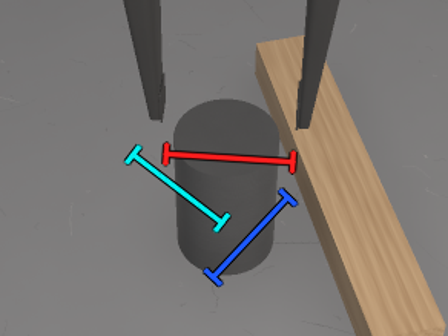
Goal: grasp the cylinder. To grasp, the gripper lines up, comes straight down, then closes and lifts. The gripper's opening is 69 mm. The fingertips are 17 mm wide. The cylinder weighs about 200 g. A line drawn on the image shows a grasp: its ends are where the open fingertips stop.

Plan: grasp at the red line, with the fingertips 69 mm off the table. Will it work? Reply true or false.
true
